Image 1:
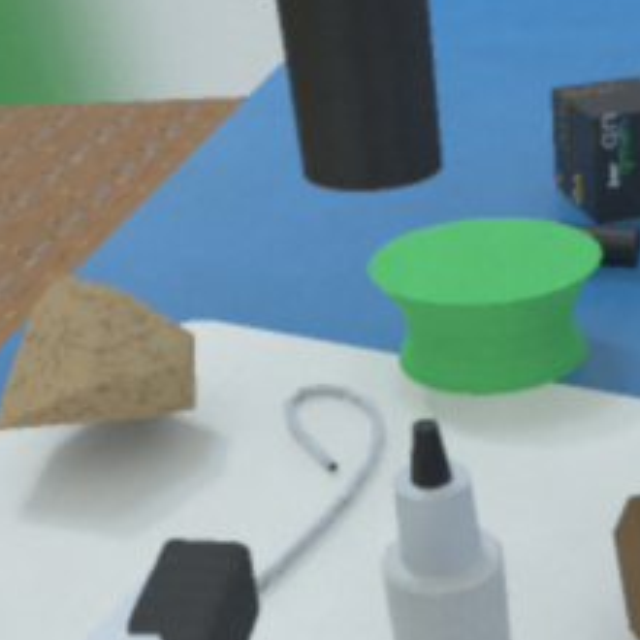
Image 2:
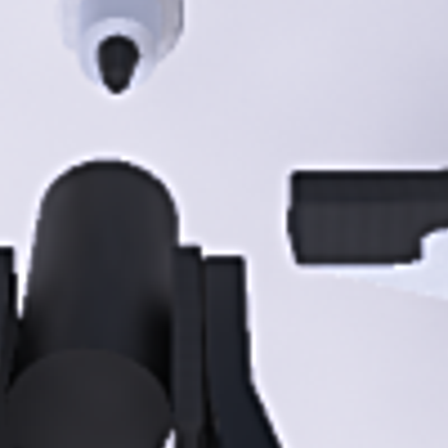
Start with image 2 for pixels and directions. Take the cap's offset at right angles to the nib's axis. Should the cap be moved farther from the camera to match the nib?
No
